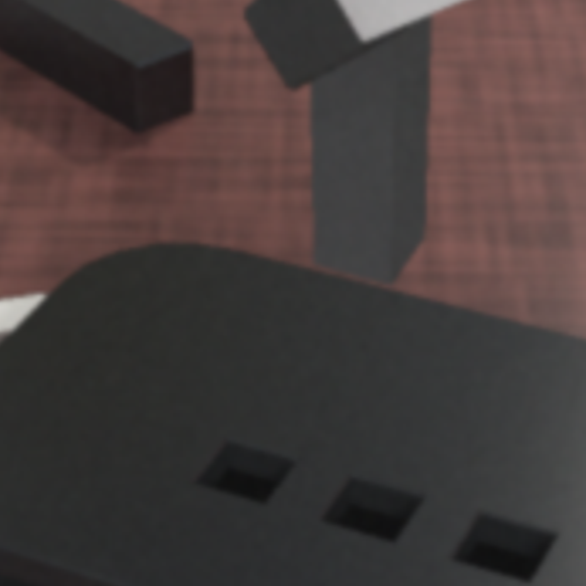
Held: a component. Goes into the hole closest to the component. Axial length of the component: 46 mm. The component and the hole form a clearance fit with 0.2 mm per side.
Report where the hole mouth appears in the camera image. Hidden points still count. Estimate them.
[372, 506]
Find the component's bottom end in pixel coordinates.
[370, 251]
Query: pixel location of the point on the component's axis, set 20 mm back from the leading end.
[370, 103]
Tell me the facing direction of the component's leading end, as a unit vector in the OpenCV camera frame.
[0.03, 0.64, 0.77]
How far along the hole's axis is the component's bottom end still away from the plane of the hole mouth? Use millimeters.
36.4 mm
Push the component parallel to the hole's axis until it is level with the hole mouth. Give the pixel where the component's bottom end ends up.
[359, 492]
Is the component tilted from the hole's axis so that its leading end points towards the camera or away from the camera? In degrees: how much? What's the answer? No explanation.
away, 6°
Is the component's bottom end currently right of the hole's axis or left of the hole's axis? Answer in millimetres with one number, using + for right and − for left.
-1.8
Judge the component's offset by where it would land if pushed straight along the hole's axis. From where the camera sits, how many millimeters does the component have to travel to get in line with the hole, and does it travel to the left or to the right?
1.8 mm, to the right
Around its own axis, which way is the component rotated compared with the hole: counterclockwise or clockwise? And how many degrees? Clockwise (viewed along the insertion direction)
clockwise, 1°
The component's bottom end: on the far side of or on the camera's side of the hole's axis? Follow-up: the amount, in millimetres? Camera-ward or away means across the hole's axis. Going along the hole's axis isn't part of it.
far side, 3.0 mm
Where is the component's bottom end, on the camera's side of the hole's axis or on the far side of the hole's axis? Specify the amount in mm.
far side, 3.0 mm
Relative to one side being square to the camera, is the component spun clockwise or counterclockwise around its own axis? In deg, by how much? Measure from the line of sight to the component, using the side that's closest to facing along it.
clockwise, 24°
